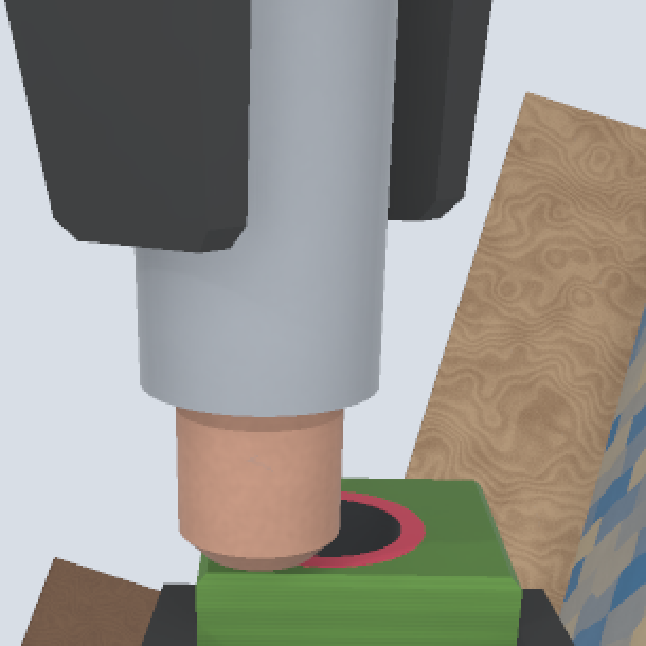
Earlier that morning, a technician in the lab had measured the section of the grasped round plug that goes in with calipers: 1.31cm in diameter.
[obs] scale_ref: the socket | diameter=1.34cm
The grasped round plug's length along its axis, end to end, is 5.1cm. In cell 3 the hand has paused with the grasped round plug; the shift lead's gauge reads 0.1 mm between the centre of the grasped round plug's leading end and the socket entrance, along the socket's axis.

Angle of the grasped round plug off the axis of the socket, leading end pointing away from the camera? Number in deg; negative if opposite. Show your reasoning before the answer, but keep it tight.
Leading end at (259, 548)
30 mm back along its center line: (261, 160)
If it were straight, that would be at (261, 160)
The difference has a component of 0.0 px nearer to the camera
At about 1.67 px/mm, that's 0.0 / 1.67 = 0.0 mm
Its rear end leans asin(0.0 / 30) = 0° that way
Answer: 0
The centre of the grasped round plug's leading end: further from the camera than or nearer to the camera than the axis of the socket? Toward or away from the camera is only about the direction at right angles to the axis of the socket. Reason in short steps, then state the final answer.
Leading end at (259, 548), socket at (324, 526)
Gap along the axis ≈ 0.1 mm
Pushed straight in, it lands at (259, 549)
Its miss has a component of 24.7 px nearer to the camera
Scale that way ≈ 4.59 px/mm
Offset = 24.7 / 4.59 = 5.4 mm
Answer: nearer
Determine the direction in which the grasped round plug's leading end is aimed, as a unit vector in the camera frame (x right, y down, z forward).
[-0.02, 0.89, 0.45]
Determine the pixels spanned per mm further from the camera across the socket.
4.4
